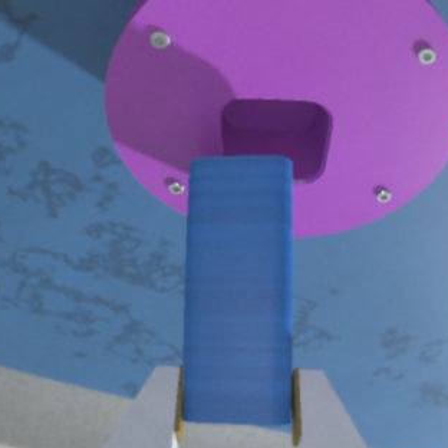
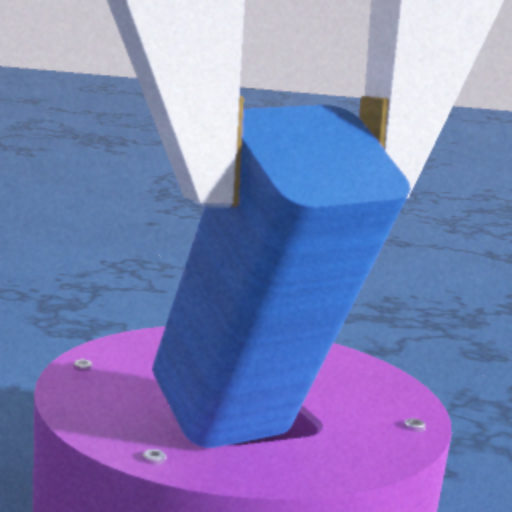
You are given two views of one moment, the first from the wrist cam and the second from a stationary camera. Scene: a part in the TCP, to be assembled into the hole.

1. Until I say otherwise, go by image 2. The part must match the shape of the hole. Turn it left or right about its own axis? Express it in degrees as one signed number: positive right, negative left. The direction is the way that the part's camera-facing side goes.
-6
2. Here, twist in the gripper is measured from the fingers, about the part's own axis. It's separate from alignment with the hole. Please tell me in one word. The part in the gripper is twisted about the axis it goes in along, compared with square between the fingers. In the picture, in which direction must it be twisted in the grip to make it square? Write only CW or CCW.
CW
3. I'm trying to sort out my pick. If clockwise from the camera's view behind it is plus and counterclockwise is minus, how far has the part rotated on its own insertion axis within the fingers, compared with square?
-6°
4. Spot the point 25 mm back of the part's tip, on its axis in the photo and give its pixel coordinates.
[258, 307]
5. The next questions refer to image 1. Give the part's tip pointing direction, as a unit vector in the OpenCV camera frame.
[0.02, -1.00, 0.02]
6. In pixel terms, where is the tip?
[243, 174]
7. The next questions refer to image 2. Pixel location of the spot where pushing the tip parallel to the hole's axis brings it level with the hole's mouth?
[219, 425]
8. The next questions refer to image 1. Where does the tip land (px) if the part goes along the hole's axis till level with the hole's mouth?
[243, 157]
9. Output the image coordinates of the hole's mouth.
[273, 143]
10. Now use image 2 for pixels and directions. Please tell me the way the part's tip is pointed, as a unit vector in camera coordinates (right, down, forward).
[-0.24, 0.65, 0.72]
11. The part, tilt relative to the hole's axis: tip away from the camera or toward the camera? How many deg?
24 degrees away
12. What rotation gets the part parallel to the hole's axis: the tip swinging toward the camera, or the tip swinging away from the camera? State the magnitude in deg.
24 degrees toward
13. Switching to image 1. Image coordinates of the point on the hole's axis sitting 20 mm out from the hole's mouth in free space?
[275, 198]
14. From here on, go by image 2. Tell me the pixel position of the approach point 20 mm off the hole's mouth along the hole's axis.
[251, 323]
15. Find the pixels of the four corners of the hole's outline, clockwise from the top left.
[161, 392], [271, 381], [328, 432], [209, 446]
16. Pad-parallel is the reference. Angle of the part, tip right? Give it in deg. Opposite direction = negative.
-1
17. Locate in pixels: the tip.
[222, 393]
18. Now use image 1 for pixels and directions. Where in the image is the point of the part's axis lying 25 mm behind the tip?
[241, 271]
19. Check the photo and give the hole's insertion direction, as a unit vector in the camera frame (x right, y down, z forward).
[0.03, -0.88, 0.47]
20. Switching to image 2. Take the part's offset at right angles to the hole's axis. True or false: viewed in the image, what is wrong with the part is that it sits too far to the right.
False
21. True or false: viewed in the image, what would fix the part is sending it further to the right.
True
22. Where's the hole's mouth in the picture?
[242, 411]
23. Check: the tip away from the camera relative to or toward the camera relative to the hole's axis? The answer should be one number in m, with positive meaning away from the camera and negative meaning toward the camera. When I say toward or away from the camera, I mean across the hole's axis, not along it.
-0.008
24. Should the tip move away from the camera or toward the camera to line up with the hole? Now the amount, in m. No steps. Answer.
0.008 m away
